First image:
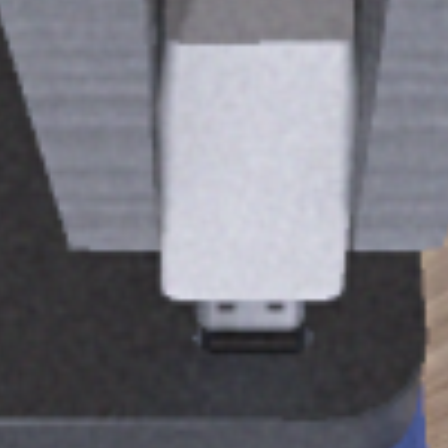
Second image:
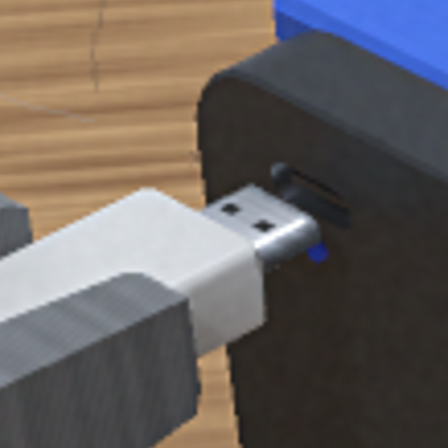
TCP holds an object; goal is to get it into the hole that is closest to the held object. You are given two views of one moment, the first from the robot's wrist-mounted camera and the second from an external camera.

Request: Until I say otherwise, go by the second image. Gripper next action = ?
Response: It's lined up and straight, so slide it straight in.
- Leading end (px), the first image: (249, 317)
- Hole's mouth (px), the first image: (253, 337)
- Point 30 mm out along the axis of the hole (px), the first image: (263, 82)
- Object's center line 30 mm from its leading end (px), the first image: (257, 53)
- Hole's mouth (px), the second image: (311, 196)
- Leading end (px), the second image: (285, 213)
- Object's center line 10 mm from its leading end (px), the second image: (174, 270)
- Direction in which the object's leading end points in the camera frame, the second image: [0.66, -0.39, 0.64]
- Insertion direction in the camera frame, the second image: [0.66, -0.39, 0.64]
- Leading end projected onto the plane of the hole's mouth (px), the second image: (314, 198)
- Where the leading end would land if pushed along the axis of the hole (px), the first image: (249, 336)

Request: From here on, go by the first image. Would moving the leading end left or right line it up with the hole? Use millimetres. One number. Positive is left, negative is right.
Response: 0
